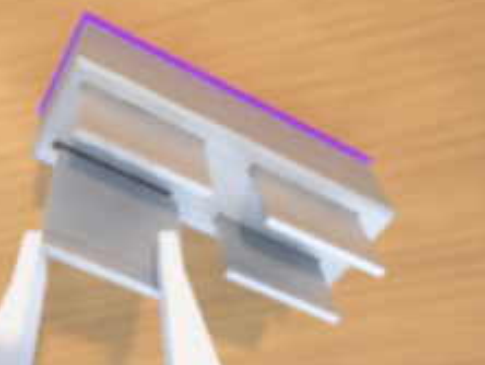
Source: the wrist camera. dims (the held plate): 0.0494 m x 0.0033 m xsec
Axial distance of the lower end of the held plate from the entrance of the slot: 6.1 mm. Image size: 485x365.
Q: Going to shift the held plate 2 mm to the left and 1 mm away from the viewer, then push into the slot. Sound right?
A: Yes. It's already straight, so go ahead.
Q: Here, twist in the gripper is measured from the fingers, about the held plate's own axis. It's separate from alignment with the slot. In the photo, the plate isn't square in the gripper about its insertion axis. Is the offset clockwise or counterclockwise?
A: Clockwise
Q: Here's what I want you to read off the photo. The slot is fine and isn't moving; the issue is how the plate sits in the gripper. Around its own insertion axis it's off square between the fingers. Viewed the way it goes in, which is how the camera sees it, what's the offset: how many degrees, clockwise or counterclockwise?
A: 27 degrees clockwise
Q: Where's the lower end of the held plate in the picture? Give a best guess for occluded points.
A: (118, 178)
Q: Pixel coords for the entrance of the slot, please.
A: (113, 171)
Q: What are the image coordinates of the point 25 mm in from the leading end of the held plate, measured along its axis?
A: (117, 214)
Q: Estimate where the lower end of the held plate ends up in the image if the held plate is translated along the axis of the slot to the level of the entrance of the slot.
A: (119, 170)
